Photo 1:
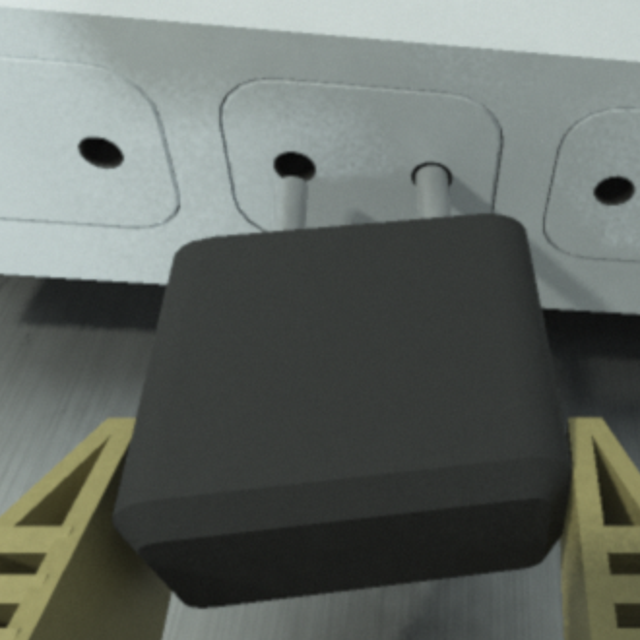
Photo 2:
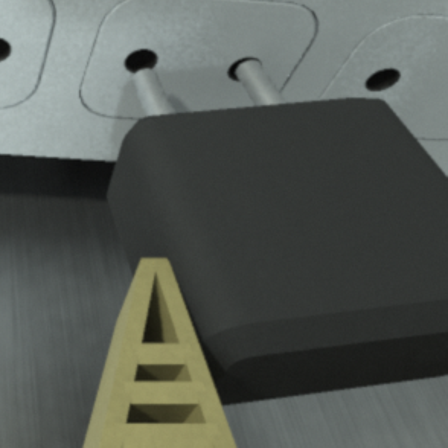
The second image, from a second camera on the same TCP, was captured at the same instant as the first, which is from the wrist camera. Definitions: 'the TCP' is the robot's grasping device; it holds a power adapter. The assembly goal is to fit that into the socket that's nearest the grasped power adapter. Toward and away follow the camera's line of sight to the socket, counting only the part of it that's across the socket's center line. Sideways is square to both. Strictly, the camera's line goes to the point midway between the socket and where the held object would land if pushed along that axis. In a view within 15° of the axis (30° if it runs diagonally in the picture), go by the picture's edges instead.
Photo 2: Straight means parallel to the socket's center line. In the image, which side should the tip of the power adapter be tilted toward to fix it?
Right

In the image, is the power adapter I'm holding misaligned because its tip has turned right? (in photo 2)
No

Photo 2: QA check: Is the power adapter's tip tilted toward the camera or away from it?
The tip is tilted 5° toward the camera.

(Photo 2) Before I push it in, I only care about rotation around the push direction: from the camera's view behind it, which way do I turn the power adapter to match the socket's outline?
Clockwise

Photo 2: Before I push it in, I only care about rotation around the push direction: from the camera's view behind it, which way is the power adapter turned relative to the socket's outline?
Counterclockwise
